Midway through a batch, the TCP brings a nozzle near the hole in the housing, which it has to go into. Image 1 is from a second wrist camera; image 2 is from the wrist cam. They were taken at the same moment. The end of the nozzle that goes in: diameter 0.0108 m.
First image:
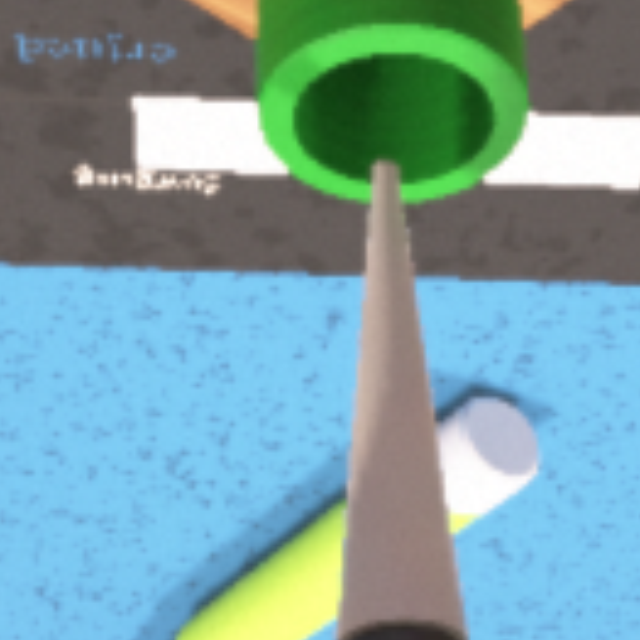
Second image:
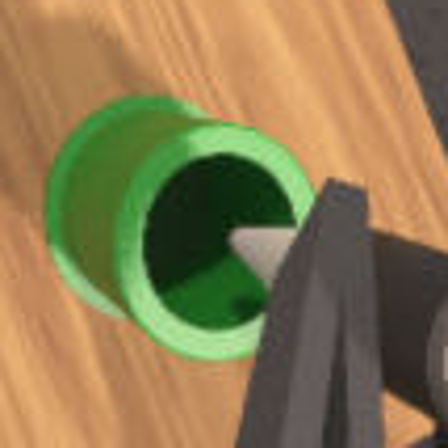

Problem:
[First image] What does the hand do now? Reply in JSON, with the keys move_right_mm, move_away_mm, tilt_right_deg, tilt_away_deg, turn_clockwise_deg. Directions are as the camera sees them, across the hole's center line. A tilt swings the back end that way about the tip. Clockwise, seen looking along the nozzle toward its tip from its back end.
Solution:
{"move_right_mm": 0.9, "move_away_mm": -0.9, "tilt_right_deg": 0, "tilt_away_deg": 0, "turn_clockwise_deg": 0}
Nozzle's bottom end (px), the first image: [385, 168]
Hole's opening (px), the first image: [393, 121]
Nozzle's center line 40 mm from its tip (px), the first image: [399, 558]
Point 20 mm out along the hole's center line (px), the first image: [400, 302]
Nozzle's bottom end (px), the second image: [239, 239]
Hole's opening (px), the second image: [220, 240]
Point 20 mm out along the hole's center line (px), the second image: [261, 259]
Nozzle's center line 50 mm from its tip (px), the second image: [367, 298]
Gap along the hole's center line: 5 mm
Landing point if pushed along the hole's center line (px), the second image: [230, 235]
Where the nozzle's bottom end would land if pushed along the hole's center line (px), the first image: [384, 128]

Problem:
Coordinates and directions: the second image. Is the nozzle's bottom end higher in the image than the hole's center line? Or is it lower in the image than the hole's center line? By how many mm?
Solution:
0 mm
